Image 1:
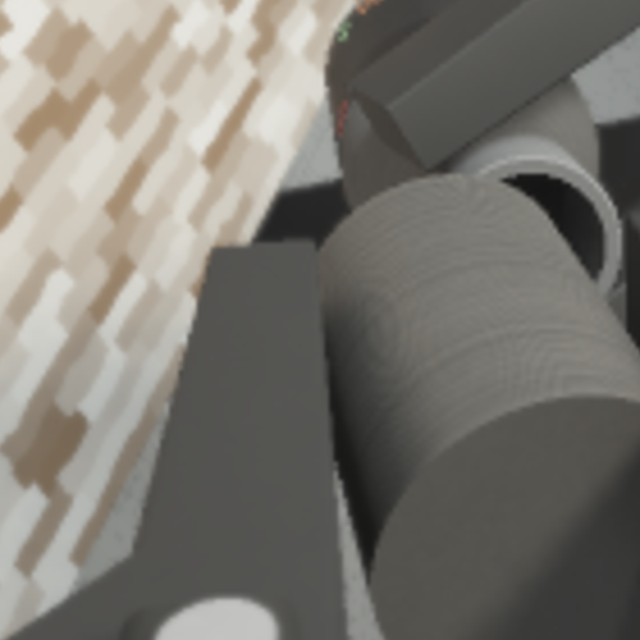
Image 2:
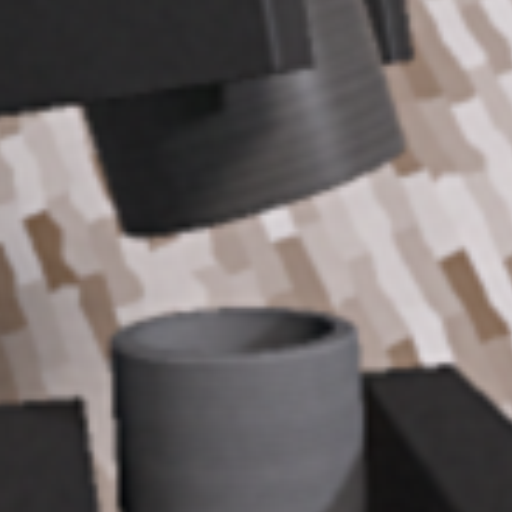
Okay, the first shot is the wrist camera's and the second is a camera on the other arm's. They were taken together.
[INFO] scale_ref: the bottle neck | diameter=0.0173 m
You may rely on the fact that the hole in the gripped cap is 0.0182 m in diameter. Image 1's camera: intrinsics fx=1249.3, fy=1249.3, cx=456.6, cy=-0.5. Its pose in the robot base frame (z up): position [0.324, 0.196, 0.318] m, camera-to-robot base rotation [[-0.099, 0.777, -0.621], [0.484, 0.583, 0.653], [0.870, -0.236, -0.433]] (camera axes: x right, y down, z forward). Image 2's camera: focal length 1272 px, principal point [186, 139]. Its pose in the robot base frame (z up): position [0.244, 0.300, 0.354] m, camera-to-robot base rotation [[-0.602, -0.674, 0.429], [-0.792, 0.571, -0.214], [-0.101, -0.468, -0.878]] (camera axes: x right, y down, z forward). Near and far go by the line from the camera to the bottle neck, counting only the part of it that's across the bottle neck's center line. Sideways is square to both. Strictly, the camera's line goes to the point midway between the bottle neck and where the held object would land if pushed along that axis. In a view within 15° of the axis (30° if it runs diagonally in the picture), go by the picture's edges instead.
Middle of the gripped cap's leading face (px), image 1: [436, 297]
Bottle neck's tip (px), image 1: [529, 250]
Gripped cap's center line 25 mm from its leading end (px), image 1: [531, 507]
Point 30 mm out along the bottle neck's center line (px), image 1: [614, 385]
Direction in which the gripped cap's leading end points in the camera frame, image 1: [-0.26, -0.32, 0.91]
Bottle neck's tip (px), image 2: [233, 329]
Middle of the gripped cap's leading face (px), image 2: [263, 189]
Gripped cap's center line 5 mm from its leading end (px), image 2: [244, 127]
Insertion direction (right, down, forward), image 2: [0.05, 1.00, 0.05]
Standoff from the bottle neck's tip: 8.8 mm
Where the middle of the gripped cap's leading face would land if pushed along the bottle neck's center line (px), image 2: [269, 304]
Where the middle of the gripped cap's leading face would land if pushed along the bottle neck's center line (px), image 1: [425, 264]

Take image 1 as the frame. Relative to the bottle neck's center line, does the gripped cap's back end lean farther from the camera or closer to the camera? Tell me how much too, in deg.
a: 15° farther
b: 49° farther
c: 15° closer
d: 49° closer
a

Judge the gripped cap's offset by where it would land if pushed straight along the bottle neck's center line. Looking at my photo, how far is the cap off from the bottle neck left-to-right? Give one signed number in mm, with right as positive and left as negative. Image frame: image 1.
-8.9 mm

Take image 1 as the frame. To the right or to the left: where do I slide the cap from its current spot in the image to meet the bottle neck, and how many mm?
To the right, 8.9 mm
